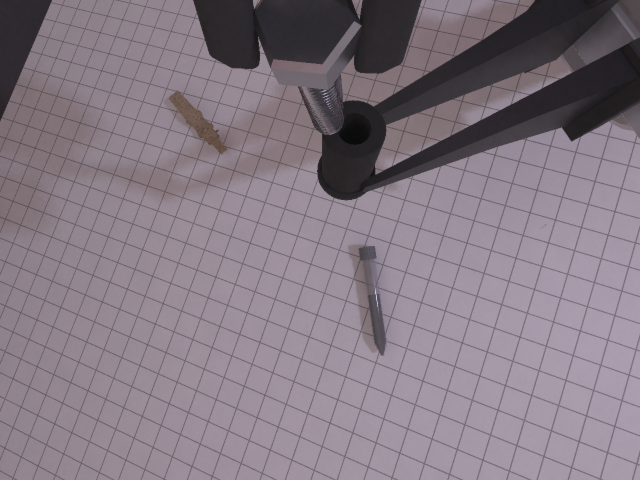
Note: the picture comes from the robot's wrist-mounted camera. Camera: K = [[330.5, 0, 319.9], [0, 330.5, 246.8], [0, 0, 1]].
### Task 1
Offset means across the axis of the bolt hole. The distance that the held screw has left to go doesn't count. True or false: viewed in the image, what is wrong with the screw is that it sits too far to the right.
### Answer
False
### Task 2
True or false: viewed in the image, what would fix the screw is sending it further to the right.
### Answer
True
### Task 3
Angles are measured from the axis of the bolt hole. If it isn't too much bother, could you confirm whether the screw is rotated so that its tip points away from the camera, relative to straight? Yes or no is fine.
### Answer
Yes
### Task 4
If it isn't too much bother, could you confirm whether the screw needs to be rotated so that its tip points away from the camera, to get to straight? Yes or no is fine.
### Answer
No
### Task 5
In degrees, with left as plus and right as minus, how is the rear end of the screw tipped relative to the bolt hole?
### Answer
+4.1°
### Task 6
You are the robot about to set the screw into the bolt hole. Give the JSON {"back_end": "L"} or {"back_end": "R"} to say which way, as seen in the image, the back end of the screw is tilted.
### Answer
{"back_end": "L"}
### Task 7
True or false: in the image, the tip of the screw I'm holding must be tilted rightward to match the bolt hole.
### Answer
False
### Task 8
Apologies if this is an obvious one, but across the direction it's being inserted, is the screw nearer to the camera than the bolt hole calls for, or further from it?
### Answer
further
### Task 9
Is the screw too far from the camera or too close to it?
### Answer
Too far from the camera, by 1.2 mm.
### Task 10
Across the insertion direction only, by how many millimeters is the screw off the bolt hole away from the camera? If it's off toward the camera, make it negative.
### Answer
+1.2 mm
